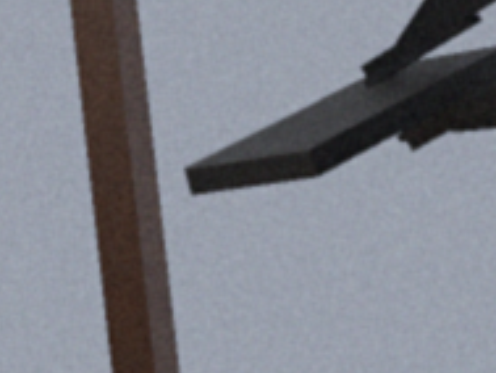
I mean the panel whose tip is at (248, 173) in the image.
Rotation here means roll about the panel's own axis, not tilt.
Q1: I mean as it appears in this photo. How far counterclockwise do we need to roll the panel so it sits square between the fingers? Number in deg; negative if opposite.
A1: 19
